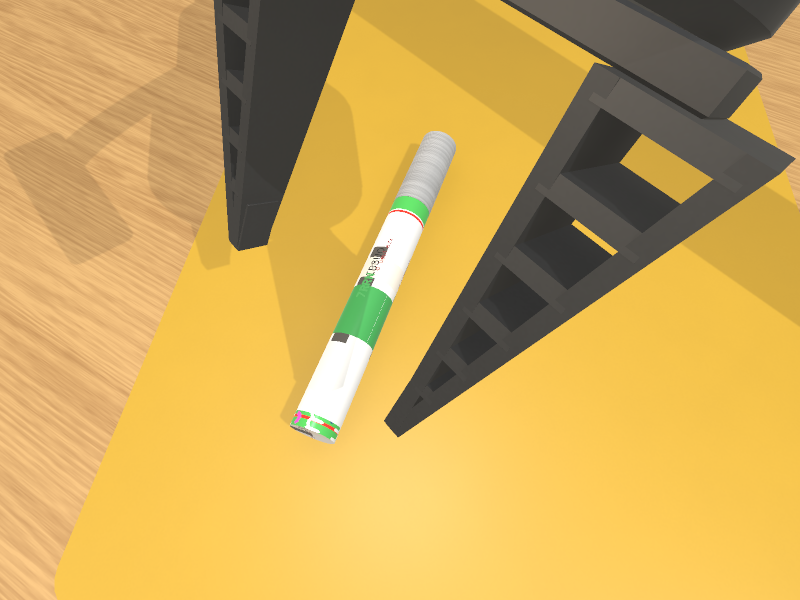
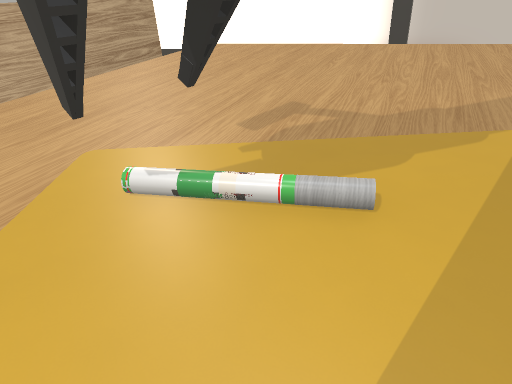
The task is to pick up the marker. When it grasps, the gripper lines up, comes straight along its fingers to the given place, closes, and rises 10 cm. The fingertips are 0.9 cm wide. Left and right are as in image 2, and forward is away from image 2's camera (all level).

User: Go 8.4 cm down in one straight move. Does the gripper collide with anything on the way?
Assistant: Yes
